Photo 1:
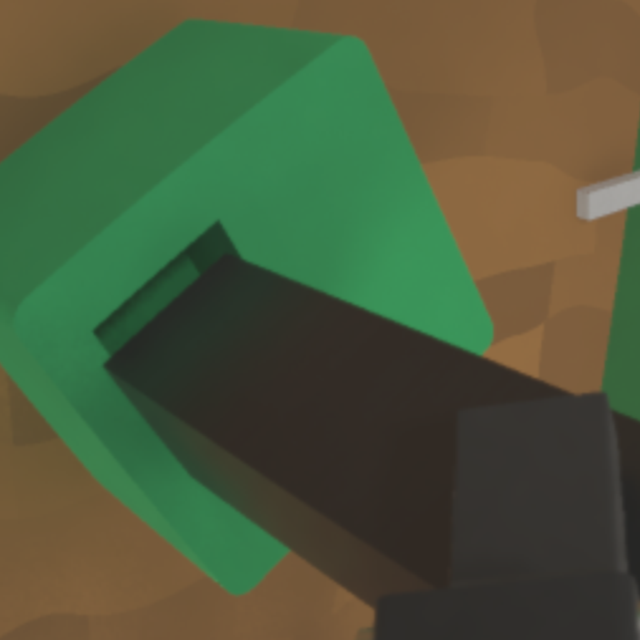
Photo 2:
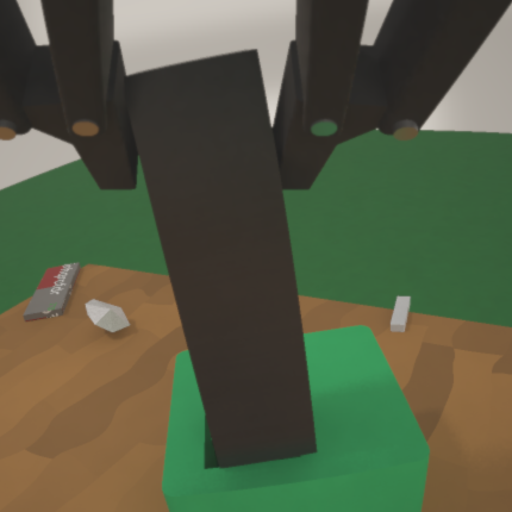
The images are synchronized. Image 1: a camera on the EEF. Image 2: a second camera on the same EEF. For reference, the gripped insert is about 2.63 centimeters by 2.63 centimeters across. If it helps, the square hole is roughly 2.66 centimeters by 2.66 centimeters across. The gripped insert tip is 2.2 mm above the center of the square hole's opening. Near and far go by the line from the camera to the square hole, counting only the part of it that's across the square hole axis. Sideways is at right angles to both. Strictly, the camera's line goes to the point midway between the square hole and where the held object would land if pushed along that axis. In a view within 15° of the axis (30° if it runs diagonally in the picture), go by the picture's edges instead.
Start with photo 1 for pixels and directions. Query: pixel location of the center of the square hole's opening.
(196, 334)
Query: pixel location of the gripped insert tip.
(206, 366)
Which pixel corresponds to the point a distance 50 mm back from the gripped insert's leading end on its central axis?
(400, 477)
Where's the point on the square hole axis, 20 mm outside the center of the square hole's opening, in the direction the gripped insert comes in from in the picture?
(265, 372)
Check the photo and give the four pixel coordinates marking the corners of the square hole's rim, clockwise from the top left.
(91, 331), (218, 219), (290, 338), (177, 445)
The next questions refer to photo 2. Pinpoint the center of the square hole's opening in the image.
(249, 432)
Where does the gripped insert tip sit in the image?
(264, 429)
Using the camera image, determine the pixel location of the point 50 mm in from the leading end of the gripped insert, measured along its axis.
(233, 271)
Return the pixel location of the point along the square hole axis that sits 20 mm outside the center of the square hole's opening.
(240, 377)
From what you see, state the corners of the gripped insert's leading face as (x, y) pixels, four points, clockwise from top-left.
(218, 408), (302, 393), (317, 452), (219, 468)
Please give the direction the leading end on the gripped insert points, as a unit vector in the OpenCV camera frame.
[0.20, 0.89, 0.42]
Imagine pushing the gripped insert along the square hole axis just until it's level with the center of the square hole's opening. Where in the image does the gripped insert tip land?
(265, 435)
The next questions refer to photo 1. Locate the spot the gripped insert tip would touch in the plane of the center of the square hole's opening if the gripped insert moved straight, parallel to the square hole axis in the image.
(199, 362)
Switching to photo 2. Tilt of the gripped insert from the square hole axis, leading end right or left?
right
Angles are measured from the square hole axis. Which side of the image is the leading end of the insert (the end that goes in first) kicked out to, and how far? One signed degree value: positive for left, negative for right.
-2°
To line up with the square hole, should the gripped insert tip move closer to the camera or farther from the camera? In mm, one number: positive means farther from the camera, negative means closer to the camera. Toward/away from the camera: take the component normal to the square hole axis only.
2.3
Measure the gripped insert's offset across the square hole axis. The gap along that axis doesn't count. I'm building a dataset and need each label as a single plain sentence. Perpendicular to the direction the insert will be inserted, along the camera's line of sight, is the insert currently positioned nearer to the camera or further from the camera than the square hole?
It is positioned nearer to the camera.
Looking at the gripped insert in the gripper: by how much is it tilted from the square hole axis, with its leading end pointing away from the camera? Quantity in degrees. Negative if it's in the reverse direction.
1
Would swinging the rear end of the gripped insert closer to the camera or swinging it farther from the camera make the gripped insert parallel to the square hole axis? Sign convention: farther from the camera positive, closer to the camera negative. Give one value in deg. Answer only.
1
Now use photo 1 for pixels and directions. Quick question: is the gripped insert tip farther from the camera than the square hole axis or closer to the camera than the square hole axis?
farther
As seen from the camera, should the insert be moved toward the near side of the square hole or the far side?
near
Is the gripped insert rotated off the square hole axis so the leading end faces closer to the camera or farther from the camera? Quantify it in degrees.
farther, 2°
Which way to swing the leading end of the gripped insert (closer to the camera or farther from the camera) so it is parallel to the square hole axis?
closer
